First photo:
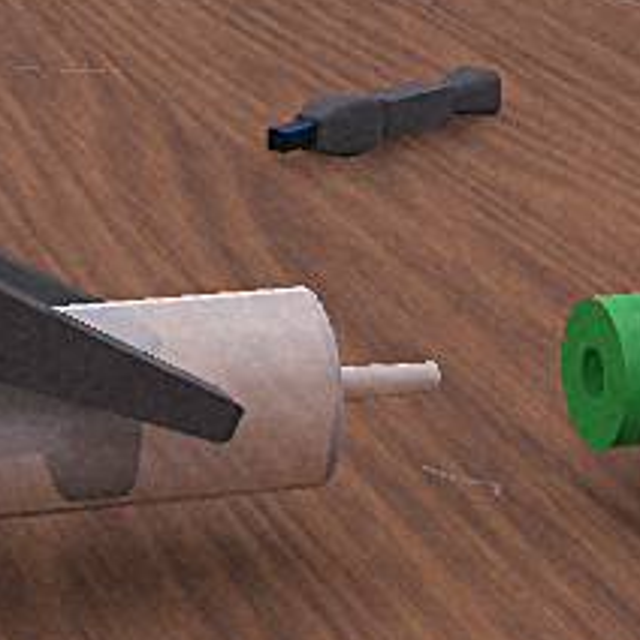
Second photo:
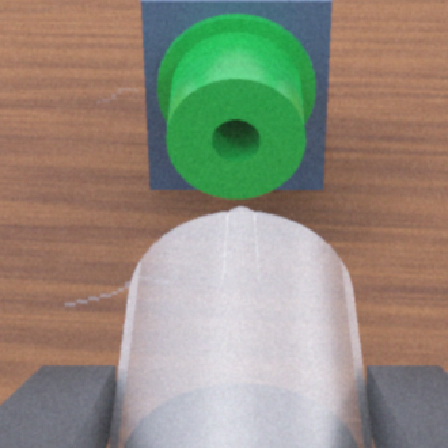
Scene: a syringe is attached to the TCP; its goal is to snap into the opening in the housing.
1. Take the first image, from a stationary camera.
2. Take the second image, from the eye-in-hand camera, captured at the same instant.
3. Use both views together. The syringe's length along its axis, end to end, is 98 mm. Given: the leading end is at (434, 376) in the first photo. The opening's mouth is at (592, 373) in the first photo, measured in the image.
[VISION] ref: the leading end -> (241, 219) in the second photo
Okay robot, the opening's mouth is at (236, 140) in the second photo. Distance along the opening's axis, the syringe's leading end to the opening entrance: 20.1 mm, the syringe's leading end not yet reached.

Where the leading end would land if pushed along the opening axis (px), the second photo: (241, 129)

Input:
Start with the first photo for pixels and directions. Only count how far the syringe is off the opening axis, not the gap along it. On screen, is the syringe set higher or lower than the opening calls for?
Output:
higher

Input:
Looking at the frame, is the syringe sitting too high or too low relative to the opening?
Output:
Too high
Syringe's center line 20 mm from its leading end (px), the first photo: (269, 391)
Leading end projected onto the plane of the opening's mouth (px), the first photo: (595, 361)
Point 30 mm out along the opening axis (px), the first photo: (351, 395)

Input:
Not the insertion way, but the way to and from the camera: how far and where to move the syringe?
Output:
1.1 mm farther from the camera

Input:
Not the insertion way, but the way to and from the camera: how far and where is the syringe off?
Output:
1.1 mm too close to the camera
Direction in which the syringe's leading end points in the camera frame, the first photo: [0.94, -0.11, 0.32]
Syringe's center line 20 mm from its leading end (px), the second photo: (241, 334)
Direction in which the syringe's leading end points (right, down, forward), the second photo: [0.00, -0.53, 0.85]
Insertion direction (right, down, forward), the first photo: [0.94, -0.11, 0.32]
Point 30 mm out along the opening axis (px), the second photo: (234, 284)

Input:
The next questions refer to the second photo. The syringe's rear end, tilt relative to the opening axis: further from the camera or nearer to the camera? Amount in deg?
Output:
0 deg

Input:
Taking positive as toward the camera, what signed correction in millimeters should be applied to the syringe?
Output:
-1.6 mm

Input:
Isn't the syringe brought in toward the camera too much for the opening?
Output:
Yes
